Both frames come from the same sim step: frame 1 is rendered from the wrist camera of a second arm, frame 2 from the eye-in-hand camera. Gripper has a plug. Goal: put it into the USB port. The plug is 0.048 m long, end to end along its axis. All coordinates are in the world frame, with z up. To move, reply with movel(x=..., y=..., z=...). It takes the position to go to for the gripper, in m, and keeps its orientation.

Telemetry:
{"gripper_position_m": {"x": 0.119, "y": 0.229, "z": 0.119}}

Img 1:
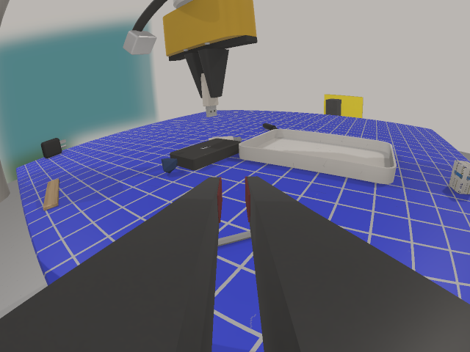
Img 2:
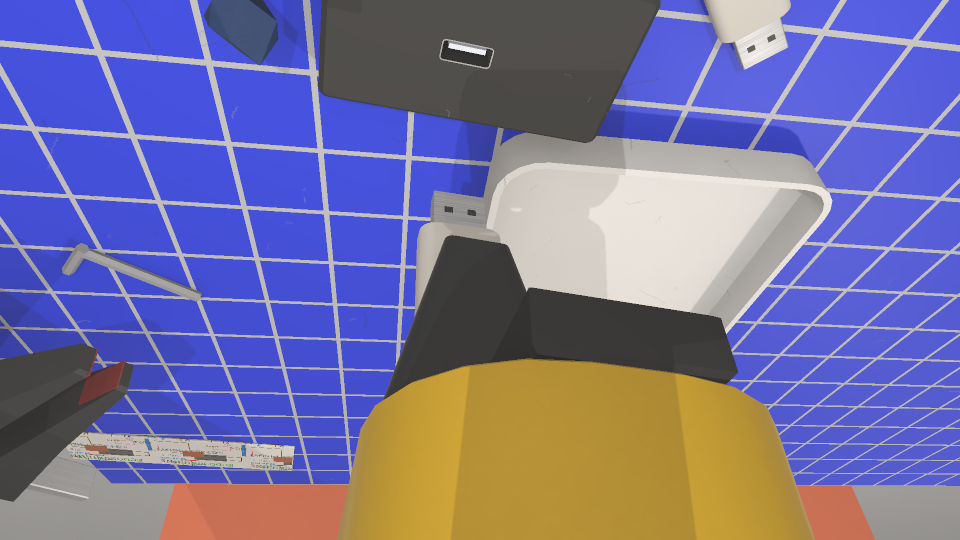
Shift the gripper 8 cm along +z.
movel(x=0.119, y=0.229, z=0.199)
